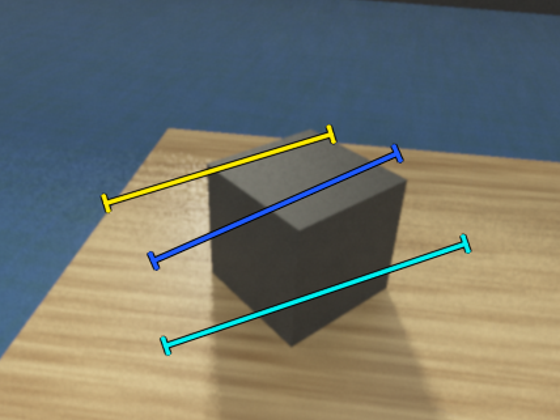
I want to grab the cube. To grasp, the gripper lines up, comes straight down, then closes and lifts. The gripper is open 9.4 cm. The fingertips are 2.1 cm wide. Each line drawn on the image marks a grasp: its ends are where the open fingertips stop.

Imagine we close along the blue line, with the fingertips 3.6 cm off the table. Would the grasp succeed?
Yes
